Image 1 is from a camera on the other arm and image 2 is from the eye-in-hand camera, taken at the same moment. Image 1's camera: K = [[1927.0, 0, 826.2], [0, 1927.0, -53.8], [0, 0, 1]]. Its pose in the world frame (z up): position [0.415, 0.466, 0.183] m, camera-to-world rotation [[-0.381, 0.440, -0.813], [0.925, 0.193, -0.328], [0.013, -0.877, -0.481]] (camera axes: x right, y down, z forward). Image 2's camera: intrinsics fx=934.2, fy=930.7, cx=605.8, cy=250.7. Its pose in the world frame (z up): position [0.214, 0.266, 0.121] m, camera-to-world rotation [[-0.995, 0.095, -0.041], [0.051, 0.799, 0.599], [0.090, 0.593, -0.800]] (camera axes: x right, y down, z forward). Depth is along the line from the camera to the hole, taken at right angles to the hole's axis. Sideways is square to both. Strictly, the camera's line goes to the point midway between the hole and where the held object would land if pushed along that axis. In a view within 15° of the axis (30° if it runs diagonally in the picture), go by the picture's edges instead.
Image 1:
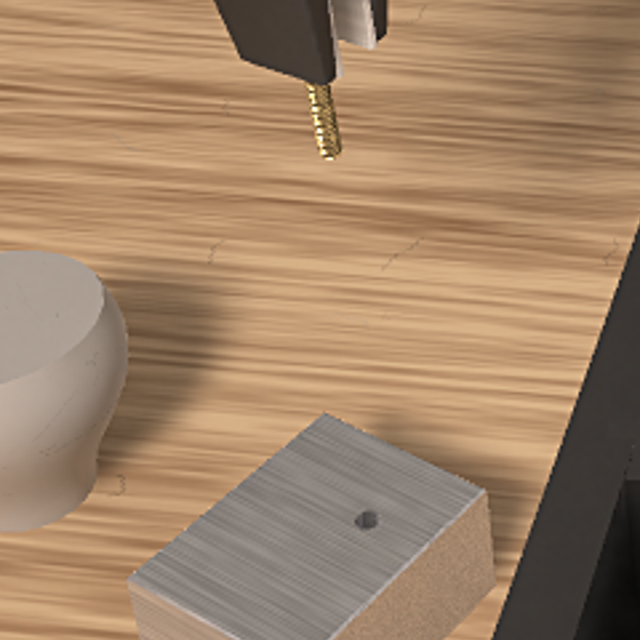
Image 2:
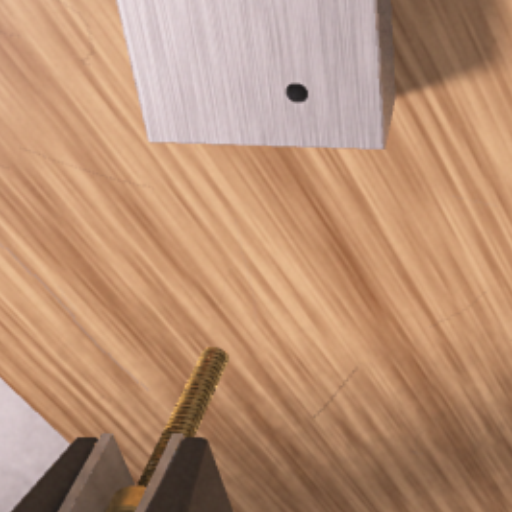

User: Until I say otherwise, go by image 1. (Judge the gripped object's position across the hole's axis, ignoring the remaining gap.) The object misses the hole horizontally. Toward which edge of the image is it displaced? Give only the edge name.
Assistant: right

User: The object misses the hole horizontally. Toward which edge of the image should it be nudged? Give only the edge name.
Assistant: left

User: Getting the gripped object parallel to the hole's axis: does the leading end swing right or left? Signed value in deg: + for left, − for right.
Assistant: 3
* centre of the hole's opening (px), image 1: (368, 520)
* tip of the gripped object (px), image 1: (331, 152)
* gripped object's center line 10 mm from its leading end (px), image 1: (318, 89)
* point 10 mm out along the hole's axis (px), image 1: (360, 466)
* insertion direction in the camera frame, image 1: [-0.01, 0.88, 0.48]
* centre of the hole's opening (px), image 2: (296, 93)
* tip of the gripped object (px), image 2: (215, 355)
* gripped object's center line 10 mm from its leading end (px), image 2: (183, 424)
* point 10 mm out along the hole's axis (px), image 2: (285, 122)
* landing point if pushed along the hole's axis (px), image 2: (309, 96)
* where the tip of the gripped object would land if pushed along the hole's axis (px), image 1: (379, 513)
